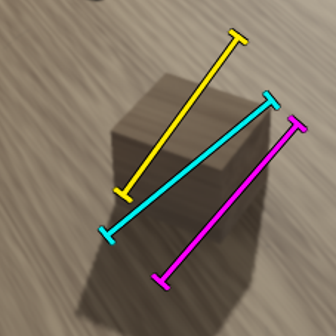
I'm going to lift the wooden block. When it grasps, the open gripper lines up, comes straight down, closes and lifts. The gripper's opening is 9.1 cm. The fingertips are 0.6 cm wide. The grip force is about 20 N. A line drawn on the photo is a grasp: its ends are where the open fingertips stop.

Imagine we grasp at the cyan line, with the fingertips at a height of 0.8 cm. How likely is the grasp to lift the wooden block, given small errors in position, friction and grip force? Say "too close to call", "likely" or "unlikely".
likely
